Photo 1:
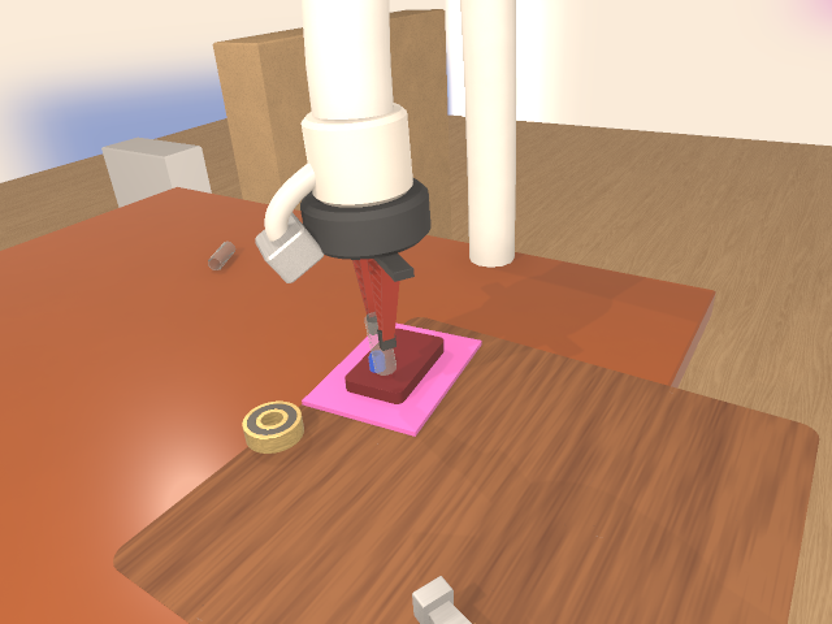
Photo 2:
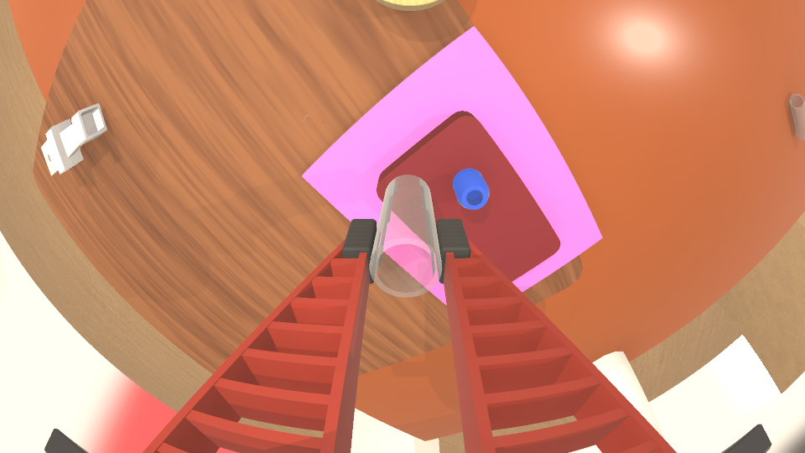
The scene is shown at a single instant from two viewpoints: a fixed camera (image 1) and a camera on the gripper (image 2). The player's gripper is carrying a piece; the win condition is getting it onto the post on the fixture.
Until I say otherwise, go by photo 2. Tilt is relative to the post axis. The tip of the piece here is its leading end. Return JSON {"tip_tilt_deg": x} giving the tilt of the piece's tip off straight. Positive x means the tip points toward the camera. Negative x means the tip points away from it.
{"tip_tilt_deg": -5}
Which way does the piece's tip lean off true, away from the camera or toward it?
Away
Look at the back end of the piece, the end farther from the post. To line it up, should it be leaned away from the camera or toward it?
Away
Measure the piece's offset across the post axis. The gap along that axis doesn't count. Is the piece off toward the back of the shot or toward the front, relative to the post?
Toward the front
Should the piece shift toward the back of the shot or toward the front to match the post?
Toward the back
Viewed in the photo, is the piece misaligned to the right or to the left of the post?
Left
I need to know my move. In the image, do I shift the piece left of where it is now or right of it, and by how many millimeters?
Right of it, 23.2 mm
